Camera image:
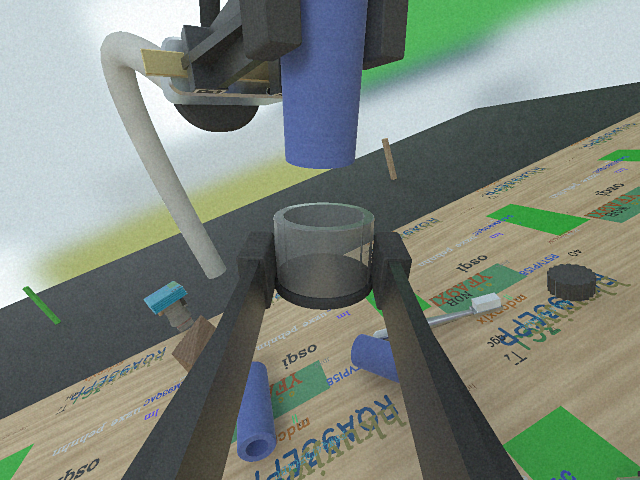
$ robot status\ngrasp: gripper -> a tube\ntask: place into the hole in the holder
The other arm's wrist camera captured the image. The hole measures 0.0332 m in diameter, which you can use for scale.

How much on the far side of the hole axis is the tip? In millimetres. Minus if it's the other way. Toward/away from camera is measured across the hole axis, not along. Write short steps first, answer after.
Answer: Tip at [320, 158], hole at [323, 214]
Gap along the axis ≈ 21.5 mm
Pushed straight in, it lands at [320, 209]
Its miss has a component of 4.5 px to the far side
Scale that way ≈ 0.63 px/mm
Offset = 4.5 / 0.63 = 7.1 mm
=> 7.1

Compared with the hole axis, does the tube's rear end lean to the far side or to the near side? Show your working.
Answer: Tip at [320, 158]
30 mm back along its center line: [321, 73]
If it were straight, that would be at [320, 74]
The difference has a component of 2.8 px to the near side
At about 0.54 px/mm, that's 2.8 / 0.54 = 5.2 mm
Its rear end leans asin(5.2 / 30) = 10° that way, so its tip points to the far side
=> near side
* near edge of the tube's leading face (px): [319, 169]
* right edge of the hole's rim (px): [363, 214]
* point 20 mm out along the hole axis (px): [324, 164]
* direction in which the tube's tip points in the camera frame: [-0.02, 0.85, 0.52]
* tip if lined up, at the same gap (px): [324, 160]
